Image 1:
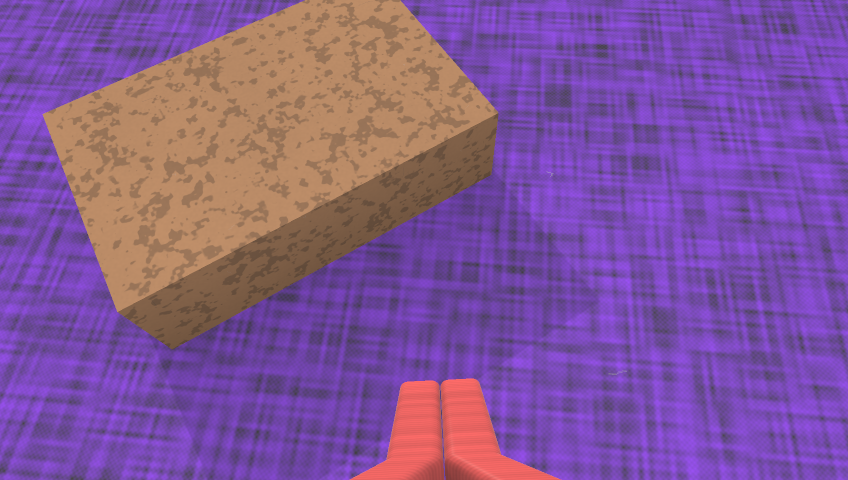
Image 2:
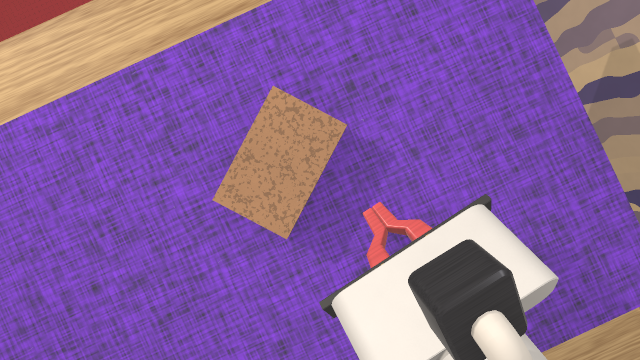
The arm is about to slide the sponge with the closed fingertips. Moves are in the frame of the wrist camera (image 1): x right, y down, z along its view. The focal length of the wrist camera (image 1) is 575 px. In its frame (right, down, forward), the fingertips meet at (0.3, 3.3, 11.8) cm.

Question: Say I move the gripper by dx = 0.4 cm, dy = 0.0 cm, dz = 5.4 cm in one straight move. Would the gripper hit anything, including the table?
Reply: Yes.

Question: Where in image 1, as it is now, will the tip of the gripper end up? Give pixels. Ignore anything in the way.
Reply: (447, 349)

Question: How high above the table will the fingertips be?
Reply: -3.4 cm
